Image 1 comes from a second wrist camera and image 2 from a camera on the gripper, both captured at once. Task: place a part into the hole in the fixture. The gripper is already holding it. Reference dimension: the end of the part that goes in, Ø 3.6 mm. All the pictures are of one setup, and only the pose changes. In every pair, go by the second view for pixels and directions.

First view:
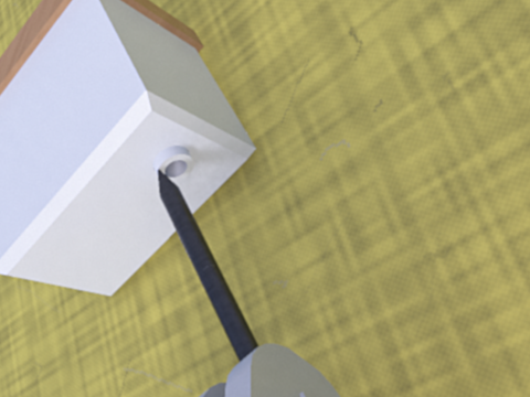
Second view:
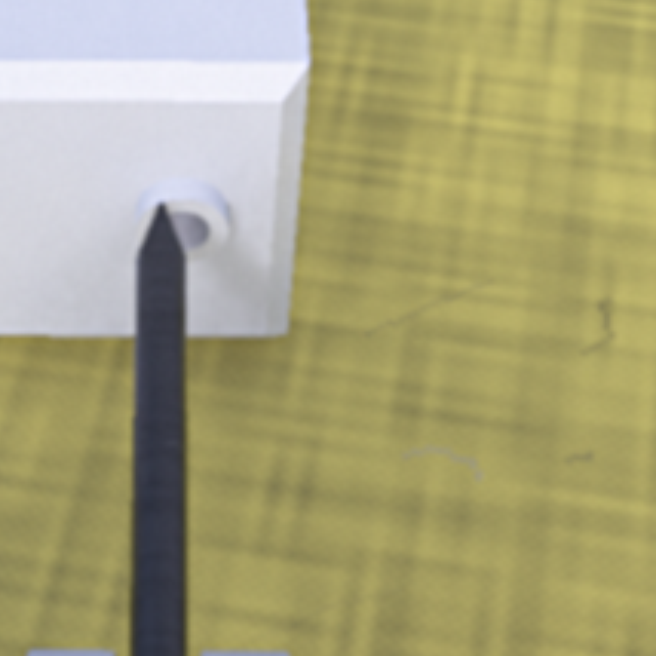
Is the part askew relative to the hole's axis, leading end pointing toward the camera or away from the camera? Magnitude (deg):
0 degrees
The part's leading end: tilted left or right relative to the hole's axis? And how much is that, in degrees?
0 degrees

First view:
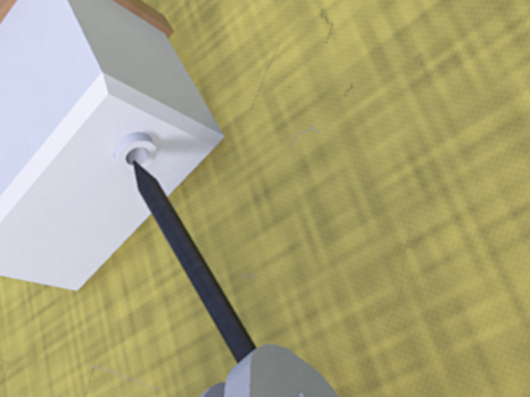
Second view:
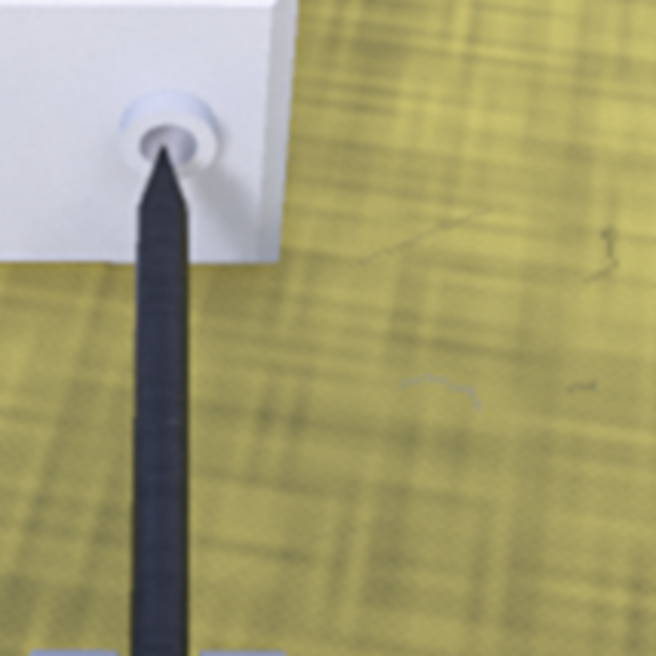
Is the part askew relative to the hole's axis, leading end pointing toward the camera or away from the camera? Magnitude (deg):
Toward, 8 degrees
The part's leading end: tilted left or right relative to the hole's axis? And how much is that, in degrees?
0 degrees

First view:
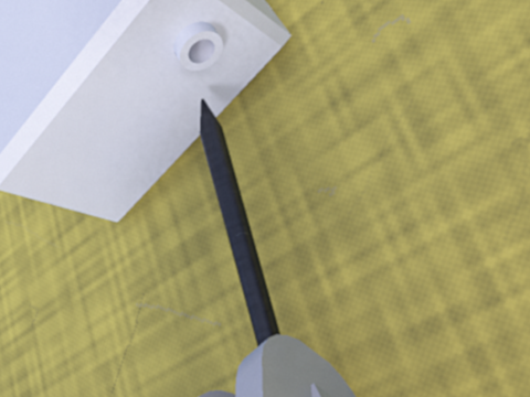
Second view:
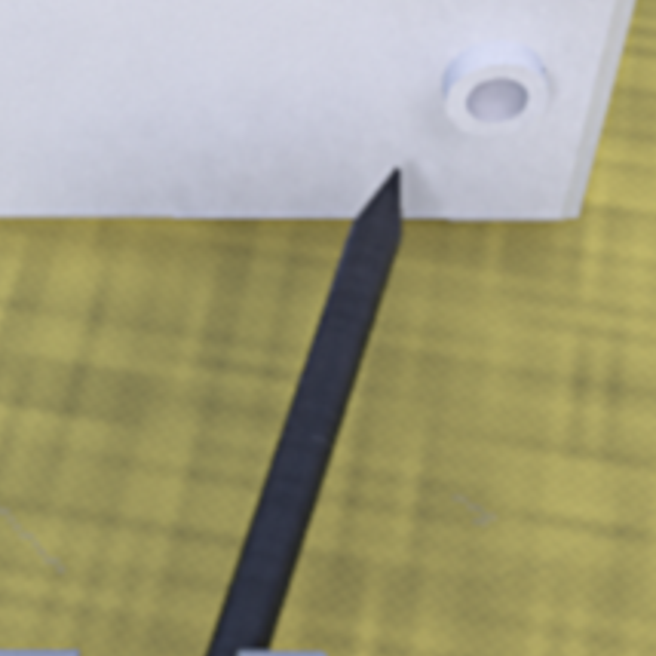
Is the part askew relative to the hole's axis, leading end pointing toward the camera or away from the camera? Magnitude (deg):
Toward, 2 degrees
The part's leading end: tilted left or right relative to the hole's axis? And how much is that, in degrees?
Right, 19 degrees

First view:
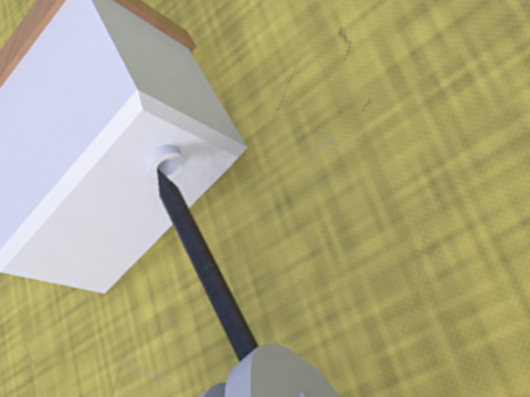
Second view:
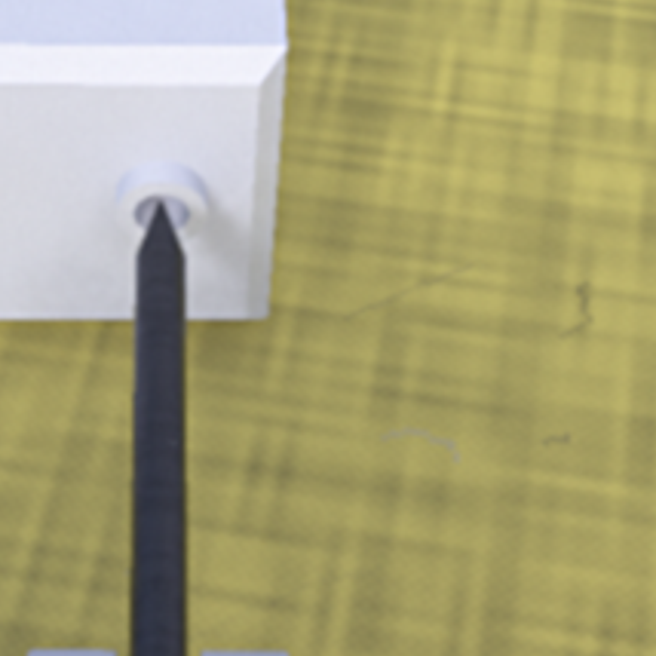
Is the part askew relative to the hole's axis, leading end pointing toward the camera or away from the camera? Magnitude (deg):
0 degrees
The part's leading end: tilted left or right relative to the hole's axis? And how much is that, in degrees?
0 degrees

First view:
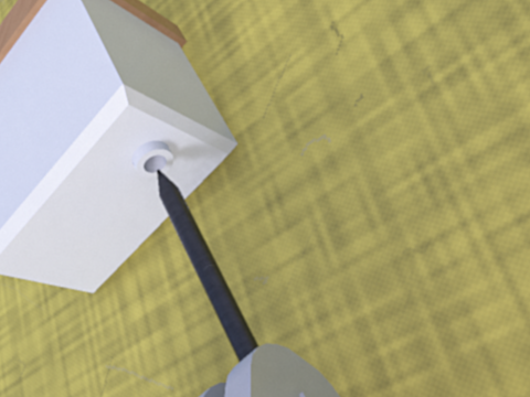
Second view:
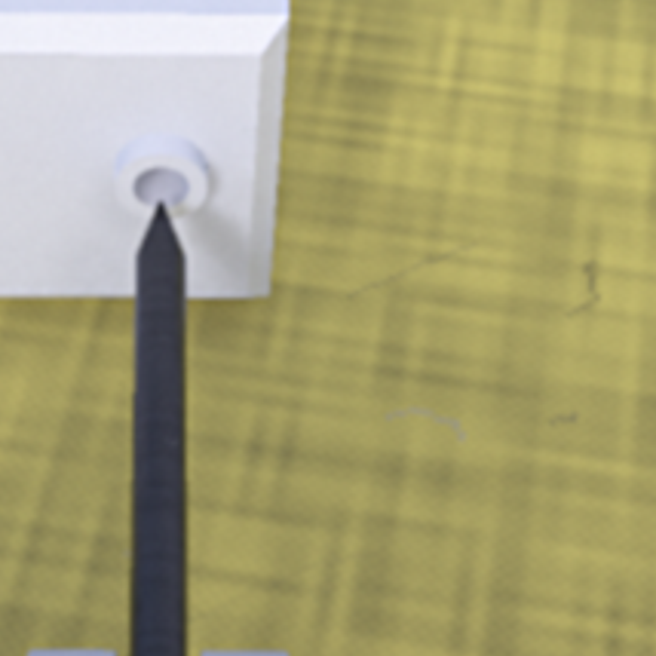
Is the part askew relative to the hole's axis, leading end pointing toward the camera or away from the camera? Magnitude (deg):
0 degrees
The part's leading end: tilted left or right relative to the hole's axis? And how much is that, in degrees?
0 degrees

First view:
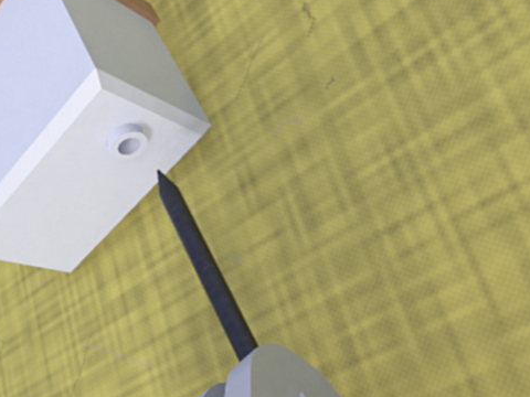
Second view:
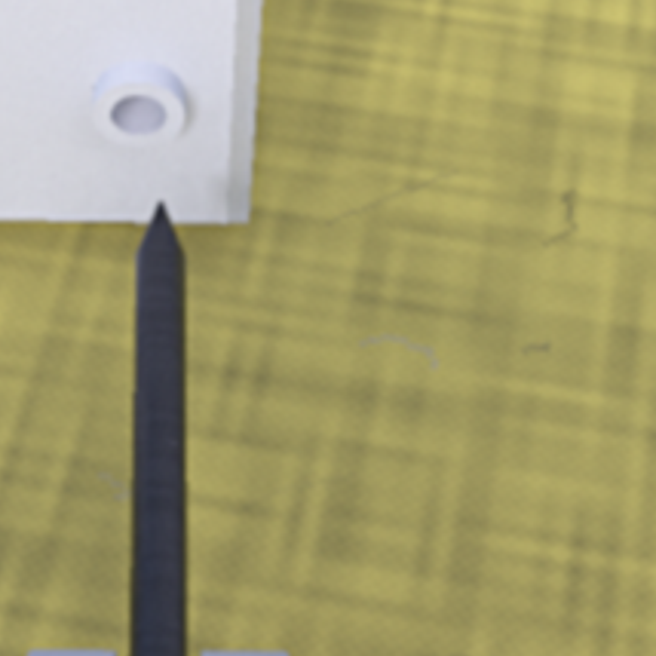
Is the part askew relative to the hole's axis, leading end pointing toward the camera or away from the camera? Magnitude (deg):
Away, 3 degrees
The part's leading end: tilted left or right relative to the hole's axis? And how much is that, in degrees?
Left, 1 degree
